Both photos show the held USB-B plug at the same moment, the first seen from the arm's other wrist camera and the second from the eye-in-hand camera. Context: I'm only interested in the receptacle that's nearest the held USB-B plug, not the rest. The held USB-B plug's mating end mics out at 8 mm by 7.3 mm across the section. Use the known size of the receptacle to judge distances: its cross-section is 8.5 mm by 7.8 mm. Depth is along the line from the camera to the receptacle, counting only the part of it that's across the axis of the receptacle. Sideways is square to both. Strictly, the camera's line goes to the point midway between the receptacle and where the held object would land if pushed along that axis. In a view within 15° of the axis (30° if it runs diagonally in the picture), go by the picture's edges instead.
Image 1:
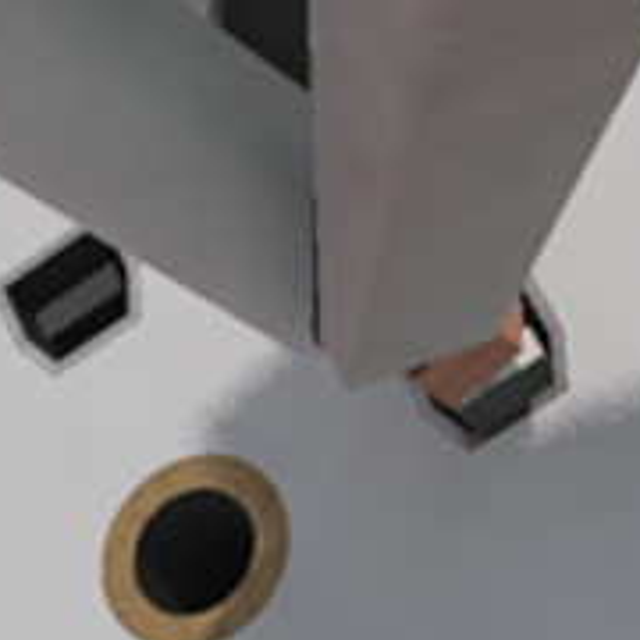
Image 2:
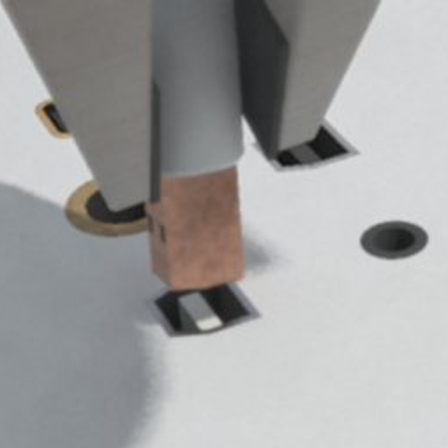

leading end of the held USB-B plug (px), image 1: (468, 338)
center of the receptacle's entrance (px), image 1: (487, 363)
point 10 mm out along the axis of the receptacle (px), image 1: (431, 293)
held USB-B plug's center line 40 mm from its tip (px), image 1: (14, 39)
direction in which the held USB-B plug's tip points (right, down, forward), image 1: [0.62, 0.21, 0.75]
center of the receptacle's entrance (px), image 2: (199, 304)
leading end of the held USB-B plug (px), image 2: (195, 275)
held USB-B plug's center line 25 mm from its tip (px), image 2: (174, 20)
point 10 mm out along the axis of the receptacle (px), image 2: (189, 222)
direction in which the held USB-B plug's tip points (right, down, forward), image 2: [0.10, 0.86, 0.50]
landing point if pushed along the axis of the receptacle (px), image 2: (199, 305)
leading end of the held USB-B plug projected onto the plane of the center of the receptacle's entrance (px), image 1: (488, 363)
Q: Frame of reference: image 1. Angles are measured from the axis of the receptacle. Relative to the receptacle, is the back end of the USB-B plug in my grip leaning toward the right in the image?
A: No
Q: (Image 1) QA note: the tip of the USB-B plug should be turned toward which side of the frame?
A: Left
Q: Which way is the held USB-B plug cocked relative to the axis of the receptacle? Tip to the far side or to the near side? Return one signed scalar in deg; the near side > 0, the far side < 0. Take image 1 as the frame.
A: 8
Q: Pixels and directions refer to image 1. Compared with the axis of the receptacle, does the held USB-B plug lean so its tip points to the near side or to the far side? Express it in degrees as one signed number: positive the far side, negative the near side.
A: -8
